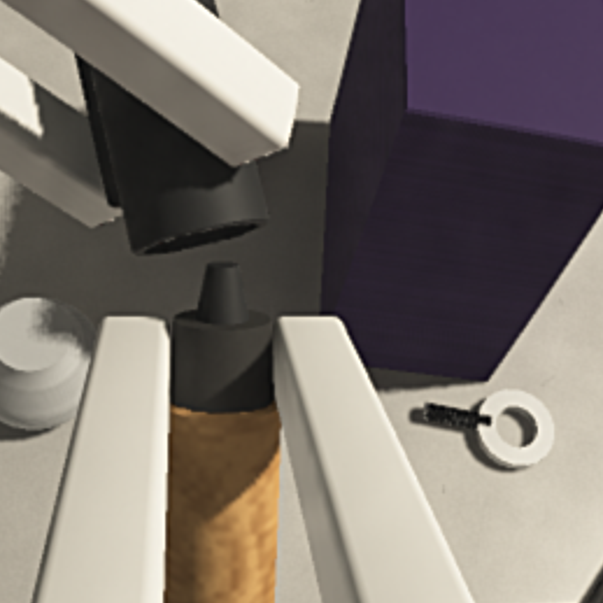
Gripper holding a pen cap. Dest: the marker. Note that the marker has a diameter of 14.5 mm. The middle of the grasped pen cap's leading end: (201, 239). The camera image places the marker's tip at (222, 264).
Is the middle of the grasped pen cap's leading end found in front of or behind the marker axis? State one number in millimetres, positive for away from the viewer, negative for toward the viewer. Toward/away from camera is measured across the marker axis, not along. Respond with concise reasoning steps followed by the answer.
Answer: Leading end at (201, 239), marker at (222, 264)
Gap along the axis ≈ 3.6 mm
Pushed straight on, it lands at (201, 266)
Its miss has a component of 2.4 px toward the viewer
Scale that way ≈ 1.38 px/mm
Offset = 2.4 / 1.38 = 1.7 mm
Answer: -1.7
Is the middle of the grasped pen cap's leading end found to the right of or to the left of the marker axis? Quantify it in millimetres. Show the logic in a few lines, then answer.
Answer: Leading end at (201, 239), marker at (222, 264)
Gap along the axis ≈ 3.6 mm
Pushed straight on, it lands at (201, 266)
Its miss has a component of 21.4 px to the left
Scale that way ≈ 7.68 px/mm
Offset = 21.4 / 7.68 = 2.8 mm
Answer: left, 2.8 mm
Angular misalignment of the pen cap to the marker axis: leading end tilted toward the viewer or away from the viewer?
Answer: toward
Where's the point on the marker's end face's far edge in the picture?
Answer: (222, 261)
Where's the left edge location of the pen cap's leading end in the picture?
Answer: (132, 255)
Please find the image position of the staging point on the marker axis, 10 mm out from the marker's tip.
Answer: (223, 188)
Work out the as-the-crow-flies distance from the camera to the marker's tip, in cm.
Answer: 13.3 cm
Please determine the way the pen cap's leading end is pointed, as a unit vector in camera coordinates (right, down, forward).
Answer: [0.23, 0.97, -0.03]
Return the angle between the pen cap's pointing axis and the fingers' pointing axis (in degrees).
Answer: 55 degrees
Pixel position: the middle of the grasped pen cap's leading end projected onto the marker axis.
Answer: (222, 237)
